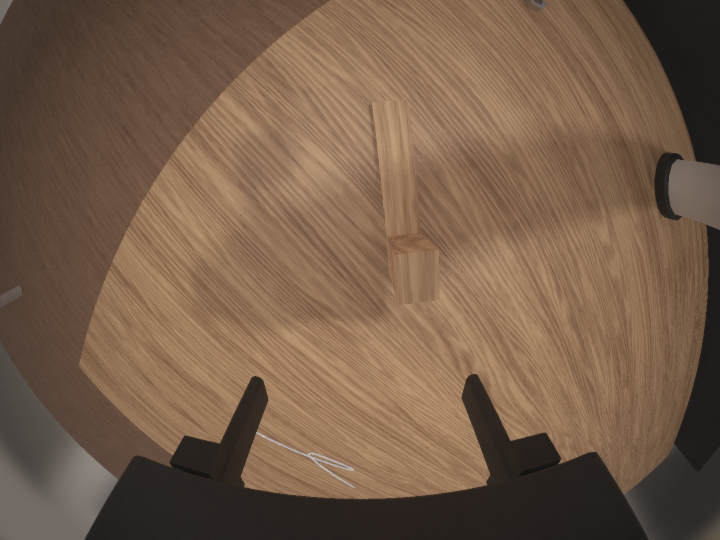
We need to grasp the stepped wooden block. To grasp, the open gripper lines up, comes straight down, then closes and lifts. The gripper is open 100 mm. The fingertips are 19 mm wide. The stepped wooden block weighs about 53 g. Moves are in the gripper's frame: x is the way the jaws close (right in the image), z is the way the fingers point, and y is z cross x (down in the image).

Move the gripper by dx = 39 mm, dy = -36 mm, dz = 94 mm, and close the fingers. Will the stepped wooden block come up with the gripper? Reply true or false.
true

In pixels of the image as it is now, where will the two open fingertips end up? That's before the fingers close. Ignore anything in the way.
(348, 265) and (478, 263)
